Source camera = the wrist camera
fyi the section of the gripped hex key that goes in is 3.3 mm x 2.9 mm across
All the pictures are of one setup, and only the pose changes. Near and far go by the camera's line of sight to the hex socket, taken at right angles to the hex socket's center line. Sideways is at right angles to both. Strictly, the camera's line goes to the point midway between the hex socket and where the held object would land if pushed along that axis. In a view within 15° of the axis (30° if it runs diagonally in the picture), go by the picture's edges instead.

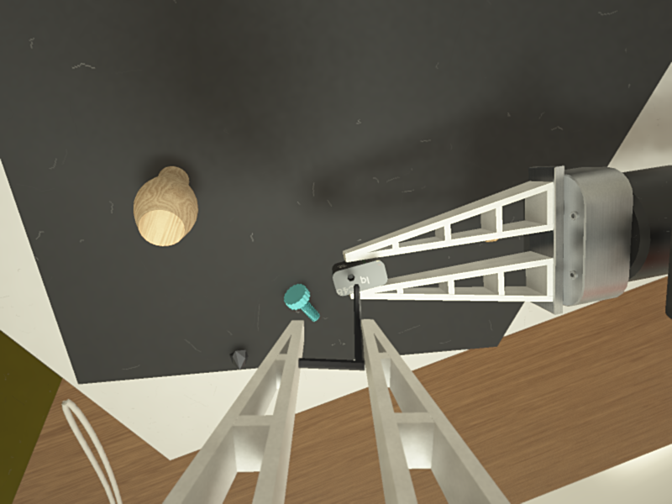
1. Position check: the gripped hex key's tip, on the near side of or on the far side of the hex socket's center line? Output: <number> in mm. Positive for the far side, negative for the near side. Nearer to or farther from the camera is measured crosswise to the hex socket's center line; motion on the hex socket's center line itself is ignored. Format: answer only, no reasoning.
2.2
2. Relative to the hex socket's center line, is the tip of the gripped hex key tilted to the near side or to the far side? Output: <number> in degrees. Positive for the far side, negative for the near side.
0
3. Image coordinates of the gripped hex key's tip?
(356, 286)
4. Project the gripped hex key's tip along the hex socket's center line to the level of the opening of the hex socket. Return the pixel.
(355, 280)
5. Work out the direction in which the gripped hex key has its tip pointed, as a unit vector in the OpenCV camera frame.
[0.04, -0.27, 0.96]

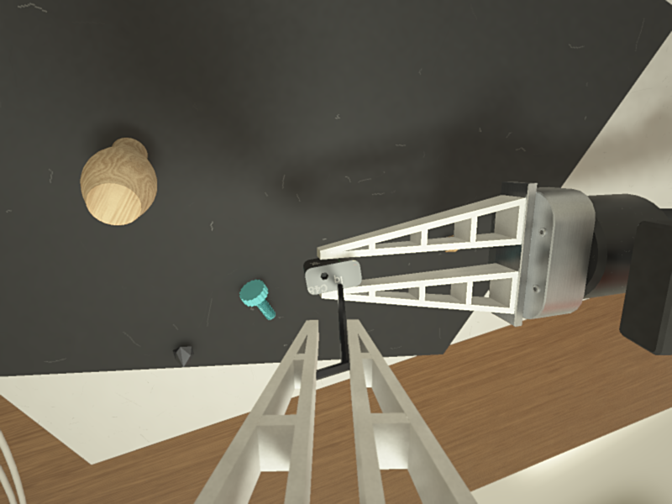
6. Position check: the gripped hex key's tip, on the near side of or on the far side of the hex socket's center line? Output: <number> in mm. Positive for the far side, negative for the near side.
8.0
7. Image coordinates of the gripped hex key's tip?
(340, 286)
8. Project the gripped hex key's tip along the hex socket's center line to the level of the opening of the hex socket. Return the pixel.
(339, 285)
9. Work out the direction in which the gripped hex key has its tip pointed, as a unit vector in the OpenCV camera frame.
[-0.01, -0.27, 0.96]

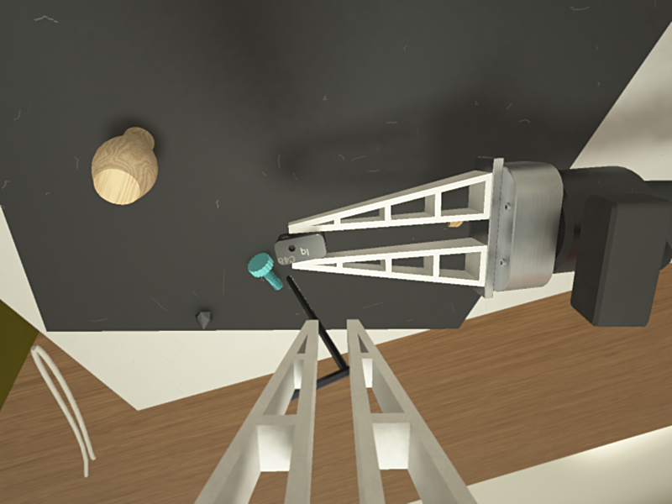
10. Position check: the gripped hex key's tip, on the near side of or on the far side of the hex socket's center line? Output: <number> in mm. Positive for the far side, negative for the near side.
5.7
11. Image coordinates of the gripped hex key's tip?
(288, 277)
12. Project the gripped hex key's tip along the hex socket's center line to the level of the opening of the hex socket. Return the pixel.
(293, 258)
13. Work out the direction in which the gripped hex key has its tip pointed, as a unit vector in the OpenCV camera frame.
[-0.38, -0.38, 0.85]

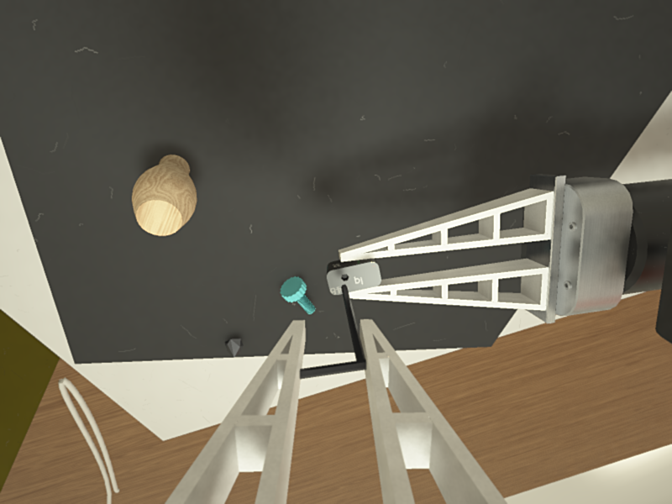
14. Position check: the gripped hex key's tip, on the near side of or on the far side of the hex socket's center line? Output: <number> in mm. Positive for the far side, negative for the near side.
1.4
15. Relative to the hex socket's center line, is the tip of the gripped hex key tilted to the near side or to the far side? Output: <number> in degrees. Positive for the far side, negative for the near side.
0
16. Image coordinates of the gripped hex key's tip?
(344, 286)
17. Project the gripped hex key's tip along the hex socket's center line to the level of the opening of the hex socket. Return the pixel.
(343, 280)
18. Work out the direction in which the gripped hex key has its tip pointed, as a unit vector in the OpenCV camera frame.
[-0.06, -0.26, 0.96]

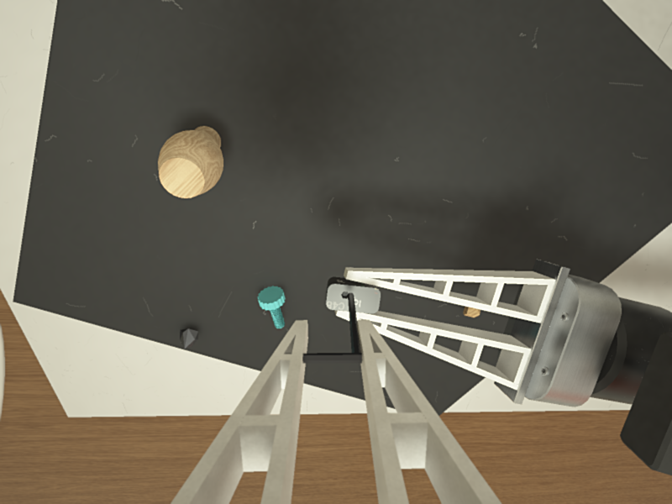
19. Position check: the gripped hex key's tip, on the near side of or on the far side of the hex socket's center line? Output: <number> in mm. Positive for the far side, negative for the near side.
-1.3
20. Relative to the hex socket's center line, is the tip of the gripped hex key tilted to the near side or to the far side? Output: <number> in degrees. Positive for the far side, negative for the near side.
1
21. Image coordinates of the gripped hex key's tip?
(350, 295)
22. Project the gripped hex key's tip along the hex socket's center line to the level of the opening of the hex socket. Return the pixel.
(350, 291)
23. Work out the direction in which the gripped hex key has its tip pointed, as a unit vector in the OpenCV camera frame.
[0.01, -0.17, 0.99]

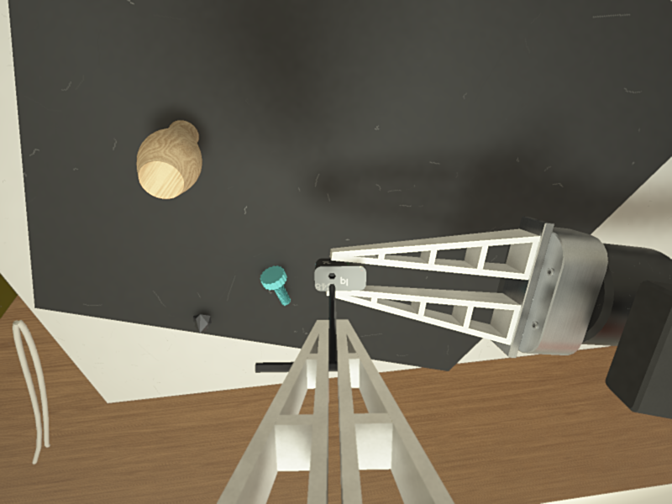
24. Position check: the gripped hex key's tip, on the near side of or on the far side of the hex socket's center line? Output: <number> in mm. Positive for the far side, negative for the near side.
0.0
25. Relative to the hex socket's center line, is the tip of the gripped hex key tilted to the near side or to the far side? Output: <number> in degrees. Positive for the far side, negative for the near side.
0
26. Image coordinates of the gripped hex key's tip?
(332, 286)
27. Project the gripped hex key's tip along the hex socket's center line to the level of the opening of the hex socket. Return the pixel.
(332, 276)
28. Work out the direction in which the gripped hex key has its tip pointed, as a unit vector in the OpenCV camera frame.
[-0.01, -0.27, 0.96]

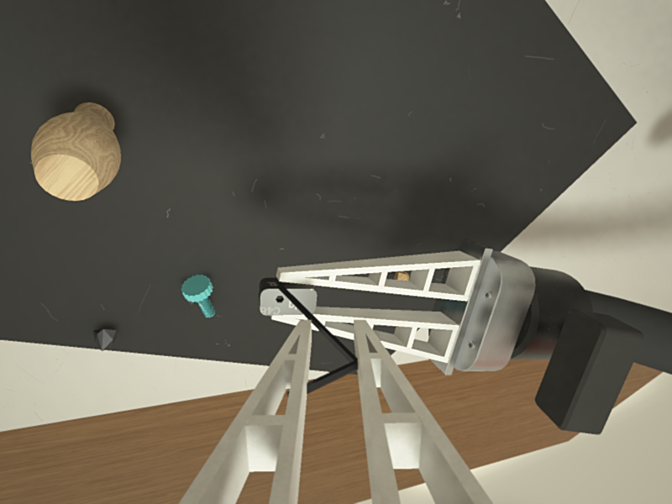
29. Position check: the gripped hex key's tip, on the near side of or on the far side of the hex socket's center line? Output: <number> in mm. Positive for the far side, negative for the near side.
-7.4
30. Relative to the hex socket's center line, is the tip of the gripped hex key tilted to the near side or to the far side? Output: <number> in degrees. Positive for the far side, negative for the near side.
-4
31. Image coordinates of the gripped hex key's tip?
(279, 286)
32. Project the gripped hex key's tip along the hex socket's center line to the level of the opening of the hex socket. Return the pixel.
(279, 285)
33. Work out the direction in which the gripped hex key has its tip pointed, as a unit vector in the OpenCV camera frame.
[-0.49, -0.29, 0.82]

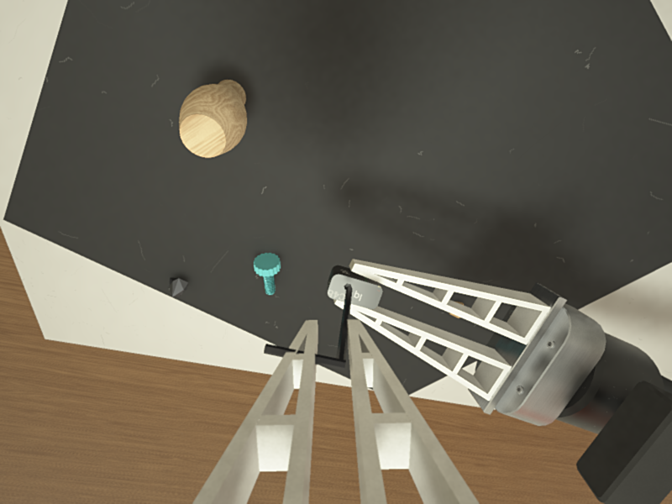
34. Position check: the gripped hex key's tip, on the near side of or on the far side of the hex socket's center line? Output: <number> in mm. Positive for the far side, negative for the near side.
-2.4
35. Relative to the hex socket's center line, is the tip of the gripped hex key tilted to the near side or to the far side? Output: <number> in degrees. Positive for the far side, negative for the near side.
2
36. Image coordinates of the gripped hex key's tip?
(349, 288)
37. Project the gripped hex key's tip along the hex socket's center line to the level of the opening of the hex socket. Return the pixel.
(348, 282)
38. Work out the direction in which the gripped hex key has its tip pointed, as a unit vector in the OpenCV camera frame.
[0.08, -0.25, 0.97]
